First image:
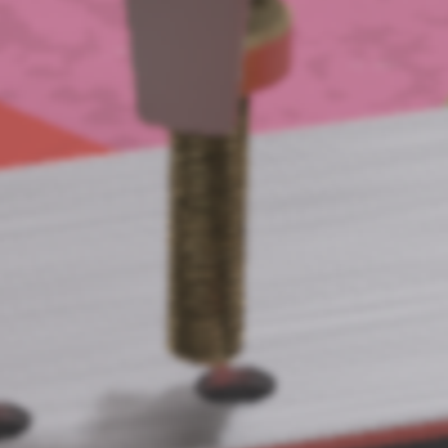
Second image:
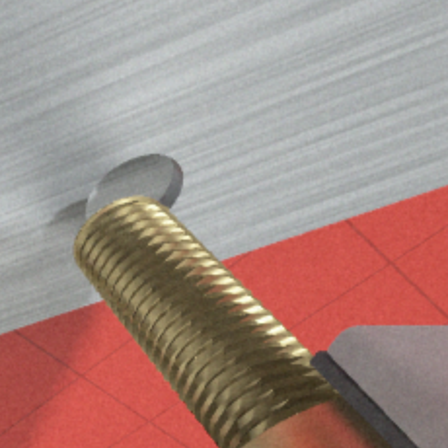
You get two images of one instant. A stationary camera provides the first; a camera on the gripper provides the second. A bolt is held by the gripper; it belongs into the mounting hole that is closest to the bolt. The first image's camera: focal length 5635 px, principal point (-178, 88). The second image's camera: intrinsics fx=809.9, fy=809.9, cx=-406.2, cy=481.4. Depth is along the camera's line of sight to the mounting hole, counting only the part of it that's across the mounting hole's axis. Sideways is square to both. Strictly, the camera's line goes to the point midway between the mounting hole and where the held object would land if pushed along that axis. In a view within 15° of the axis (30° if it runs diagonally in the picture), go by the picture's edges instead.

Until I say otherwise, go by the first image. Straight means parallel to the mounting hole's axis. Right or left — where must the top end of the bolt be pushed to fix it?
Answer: It must be pushed to the left.
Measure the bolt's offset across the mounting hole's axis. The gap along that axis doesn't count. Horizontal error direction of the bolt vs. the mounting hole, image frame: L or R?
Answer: L
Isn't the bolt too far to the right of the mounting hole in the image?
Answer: No
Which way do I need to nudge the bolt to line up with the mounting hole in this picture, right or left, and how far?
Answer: Right, 3.7 mm
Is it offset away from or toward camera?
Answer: Toward
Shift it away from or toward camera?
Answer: Away
